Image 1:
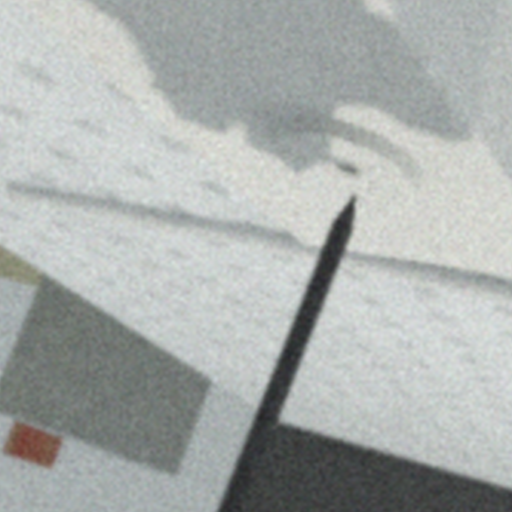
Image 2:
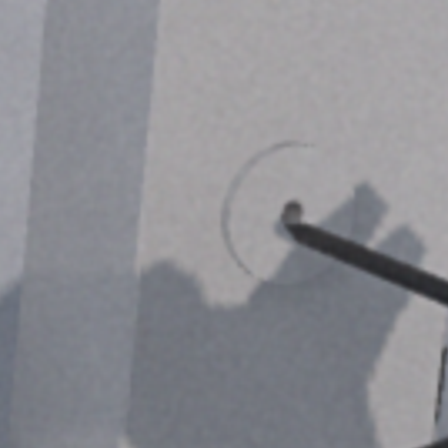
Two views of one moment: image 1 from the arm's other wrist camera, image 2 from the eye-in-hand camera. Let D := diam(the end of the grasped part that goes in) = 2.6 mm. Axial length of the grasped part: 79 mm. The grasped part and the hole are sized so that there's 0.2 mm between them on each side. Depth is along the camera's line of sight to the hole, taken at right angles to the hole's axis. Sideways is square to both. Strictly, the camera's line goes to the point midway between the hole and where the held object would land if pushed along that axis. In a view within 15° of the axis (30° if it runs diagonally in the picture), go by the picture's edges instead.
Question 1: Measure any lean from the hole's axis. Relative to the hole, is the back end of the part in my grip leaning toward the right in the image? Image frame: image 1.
No
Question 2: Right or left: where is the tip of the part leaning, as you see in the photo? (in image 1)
right
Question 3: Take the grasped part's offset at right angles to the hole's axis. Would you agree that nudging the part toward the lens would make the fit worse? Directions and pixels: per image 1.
Yes
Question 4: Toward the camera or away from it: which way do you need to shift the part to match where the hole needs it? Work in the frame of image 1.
Away
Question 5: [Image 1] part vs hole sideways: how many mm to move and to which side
1.9 mm, left
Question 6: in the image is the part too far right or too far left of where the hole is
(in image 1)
too far right
